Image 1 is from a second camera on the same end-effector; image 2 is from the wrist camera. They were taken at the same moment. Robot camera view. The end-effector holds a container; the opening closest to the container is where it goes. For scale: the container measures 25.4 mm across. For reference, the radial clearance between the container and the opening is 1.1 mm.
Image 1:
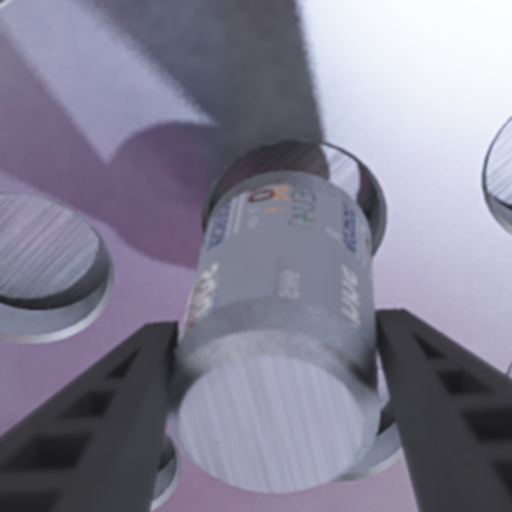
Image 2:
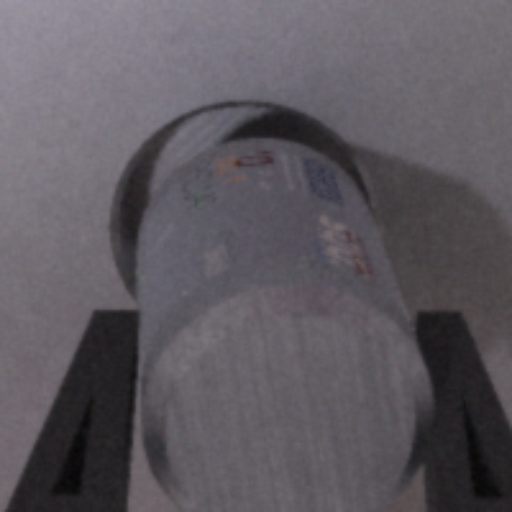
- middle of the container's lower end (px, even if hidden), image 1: x=288, y=236
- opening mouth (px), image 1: x=295, y=221
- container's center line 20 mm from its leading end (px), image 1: x=281, y=316
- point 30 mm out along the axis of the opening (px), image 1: x=304, y=344
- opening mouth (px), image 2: x=245, y=230
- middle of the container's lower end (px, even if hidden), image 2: x=255, y=244
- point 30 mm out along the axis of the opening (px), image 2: x=239, y=353
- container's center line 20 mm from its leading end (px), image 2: x=271, y=326
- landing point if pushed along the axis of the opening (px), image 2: x=256, y=229
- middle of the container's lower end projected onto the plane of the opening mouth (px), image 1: x=287, y=222
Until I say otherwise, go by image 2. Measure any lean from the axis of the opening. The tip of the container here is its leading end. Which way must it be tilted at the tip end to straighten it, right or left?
right
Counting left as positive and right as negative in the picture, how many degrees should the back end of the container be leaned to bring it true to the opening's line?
5°
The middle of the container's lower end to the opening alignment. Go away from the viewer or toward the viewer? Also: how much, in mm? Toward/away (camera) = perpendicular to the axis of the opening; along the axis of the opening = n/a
0 mm
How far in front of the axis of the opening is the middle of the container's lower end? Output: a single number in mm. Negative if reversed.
0
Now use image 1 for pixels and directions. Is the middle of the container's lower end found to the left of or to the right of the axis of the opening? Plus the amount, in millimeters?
left, 1 mm
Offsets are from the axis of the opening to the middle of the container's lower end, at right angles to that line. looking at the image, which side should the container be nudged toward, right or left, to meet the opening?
right
